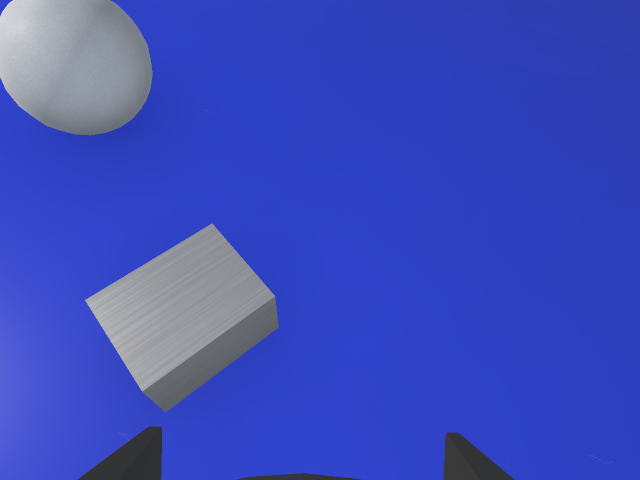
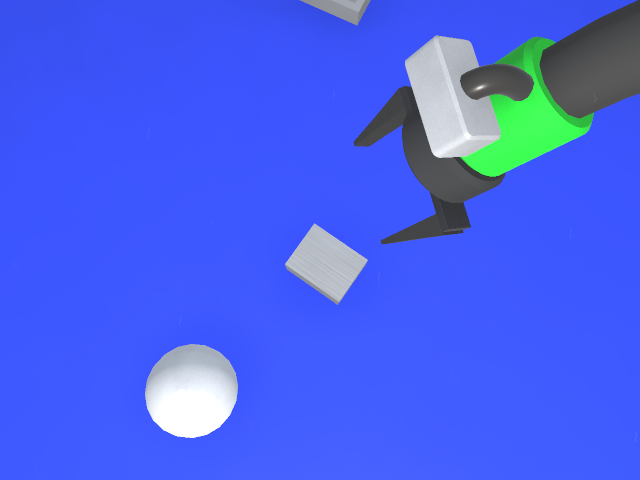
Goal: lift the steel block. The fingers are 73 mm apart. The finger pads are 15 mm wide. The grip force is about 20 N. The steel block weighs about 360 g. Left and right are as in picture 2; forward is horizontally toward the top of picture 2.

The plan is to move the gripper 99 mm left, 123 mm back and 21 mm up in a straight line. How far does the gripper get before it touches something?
All the way
